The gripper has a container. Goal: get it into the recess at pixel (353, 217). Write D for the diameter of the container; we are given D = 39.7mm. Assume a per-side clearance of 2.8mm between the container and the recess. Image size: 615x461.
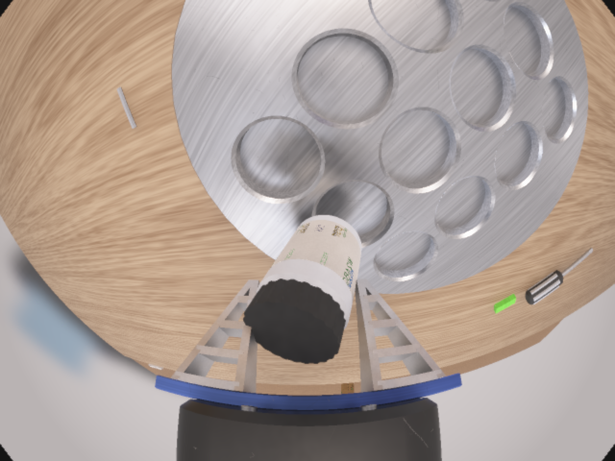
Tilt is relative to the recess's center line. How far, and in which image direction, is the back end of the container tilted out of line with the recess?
12.6° to the left
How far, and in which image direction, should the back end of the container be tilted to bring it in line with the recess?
12.6° to the right
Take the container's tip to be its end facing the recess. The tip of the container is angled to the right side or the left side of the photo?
It is angled to the right side.
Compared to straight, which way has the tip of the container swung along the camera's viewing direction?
Away from the camera
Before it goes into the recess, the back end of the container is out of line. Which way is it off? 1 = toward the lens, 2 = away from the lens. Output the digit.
1
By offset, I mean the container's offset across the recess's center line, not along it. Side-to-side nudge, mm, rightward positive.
17 mm
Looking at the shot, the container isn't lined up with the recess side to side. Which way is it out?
Left
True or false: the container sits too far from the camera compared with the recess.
True
